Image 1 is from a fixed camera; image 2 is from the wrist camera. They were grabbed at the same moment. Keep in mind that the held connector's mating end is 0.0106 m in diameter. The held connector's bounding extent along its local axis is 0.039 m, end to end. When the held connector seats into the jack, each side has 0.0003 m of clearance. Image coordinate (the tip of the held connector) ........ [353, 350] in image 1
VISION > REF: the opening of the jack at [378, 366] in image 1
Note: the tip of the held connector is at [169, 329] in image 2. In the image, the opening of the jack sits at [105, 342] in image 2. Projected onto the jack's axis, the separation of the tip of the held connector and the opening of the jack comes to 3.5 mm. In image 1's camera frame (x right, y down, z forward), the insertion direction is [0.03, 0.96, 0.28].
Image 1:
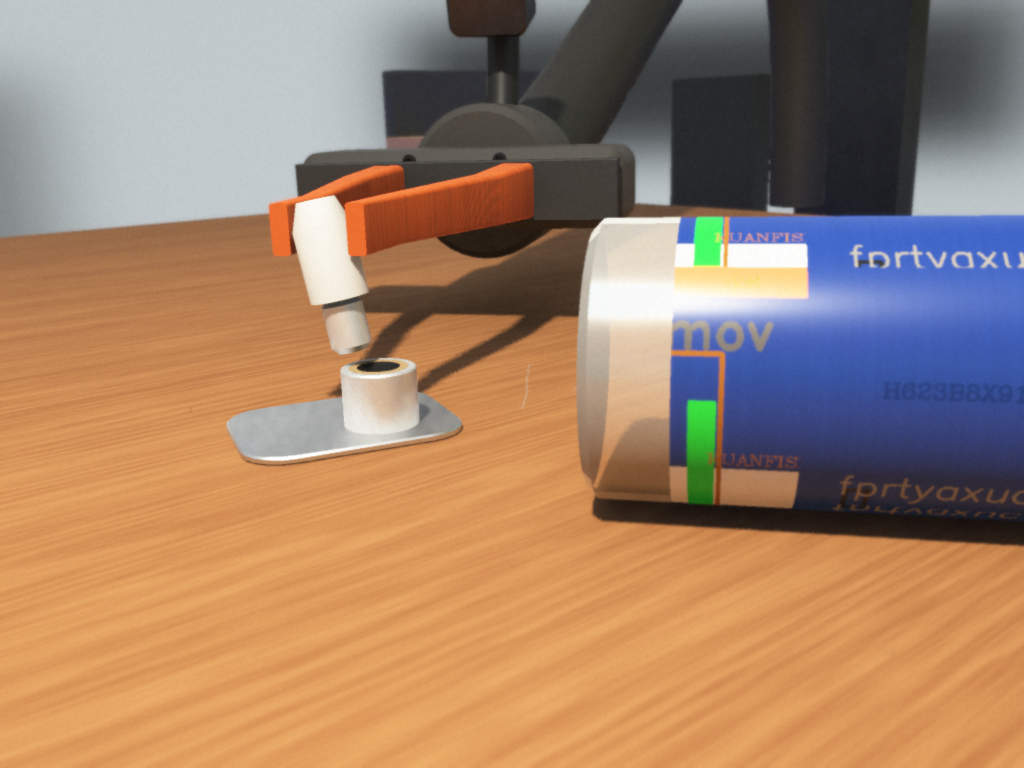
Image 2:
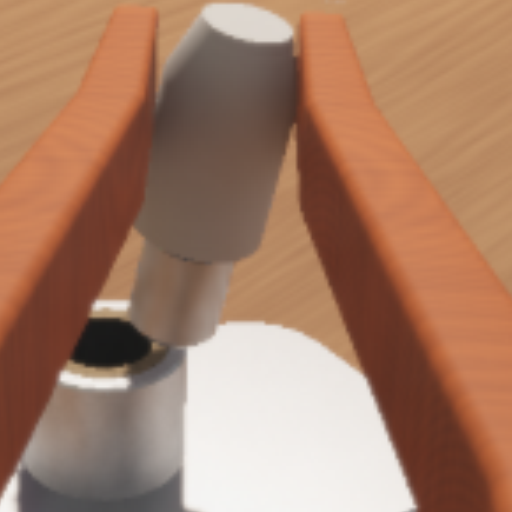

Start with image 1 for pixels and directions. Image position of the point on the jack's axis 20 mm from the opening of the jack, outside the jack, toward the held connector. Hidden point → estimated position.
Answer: [373, 289]
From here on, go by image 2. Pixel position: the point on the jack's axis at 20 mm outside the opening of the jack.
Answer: [106, 189]
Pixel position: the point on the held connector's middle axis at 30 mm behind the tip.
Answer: [228, 99]
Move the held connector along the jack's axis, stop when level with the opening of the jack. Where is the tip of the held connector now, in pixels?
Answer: [168, 356]
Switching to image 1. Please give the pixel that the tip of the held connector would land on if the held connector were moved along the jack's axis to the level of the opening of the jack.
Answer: [354, 363]
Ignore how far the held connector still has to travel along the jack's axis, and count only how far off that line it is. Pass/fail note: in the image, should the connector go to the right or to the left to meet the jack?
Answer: To the right
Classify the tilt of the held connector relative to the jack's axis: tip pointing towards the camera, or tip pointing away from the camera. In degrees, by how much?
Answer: towards, 5.0 deg
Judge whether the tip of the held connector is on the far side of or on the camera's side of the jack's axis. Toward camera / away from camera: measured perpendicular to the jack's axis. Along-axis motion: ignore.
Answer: far side
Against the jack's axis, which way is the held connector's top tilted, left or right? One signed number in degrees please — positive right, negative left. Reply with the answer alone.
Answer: -9.8
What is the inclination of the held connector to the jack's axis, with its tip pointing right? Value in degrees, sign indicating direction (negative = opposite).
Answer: 9.8
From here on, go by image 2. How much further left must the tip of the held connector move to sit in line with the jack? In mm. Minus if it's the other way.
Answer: 7.4
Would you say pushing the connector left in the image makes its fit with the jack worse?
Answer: No
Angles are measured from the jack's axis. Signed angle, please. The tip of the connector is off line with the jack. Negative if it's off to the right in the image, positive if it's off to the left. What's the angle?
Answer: 10.9°
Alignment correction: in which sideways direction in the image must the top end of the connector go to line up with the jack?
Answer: Left
